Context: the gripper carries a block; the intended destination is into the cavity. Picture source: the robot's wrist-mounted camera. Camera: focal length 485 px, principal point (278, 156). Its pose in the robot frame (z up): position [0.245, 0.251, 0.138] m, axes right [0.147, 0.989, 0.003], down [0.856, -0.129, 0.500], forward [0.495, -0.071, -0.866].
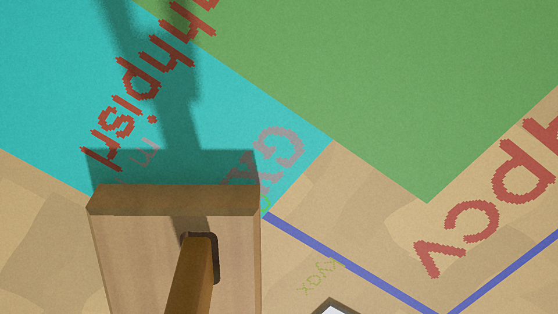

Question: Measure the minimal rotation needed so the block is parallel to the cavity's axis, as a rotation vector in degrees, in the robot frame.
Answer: [0, 0, 0]
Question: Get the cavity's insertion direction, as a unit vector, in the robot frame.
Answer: [0.00, 0.00, -1.00]
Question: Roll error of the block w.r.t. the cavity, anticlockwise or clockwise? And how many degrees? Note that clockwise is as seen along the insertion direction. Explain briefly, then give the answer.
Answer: Across its tip, its midline runs from (187, 259) to (210, 260)
Matched to the cavity, that would run from (187, 259) to (210, 260)
So it's rolled about 0°
So: 0°
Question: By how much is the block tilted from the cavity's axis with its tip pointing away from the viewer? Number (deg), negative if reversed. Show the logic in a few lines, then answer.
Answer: If it were straight, the block would be seen about 43° from end-on
It's seen about 43° from end-on
Its tail end leans 43 - 43 = 0°
So: 0
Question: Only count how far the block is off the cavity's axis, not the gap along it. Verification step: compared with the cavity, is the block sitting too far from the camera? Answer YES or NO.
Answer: NO
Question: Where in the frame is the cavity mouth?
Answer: (200, 259)
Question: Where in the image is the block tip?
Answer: (199, 260)
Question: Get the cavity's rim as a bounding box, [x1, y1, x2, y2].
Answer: [178, 230, 221, 285]
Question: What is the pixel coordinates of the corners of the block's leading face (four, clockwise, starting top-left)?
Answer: (185, 237), (208, 237), (212, 281), (190, 281)
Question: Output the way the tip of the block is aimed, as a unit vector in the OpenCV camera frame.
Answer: [0.00, -0.50, 0.87]
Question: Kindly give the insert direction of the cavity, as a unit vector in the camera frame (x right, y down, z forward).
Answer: [0.00, -0.50, 0.87]
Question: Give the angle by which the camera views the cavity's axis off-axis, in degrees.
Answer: 43°
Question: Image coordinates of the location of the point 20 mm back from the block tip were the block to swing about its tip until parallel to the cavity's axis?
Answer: (189, 306)
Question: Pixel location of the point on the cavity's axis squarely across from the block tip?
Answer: (199, 263)
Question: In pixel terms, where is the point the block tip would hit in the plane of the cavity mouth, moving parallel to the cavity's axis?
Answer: (200, 255)
